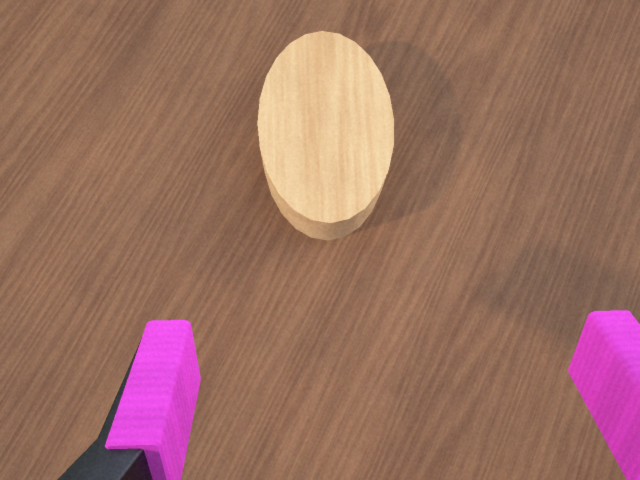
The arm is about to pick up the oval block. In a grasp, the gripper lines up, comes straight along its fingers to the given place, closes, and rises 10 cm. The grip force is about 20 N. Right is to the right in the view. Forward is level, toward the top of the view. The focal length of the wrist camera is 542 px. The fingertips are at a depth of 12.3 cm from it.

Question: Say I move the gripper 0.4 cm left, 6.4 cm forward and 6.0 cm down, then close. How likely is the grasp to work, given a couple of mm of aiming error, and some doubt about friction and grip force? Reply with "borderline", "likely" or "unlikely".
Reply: borderline
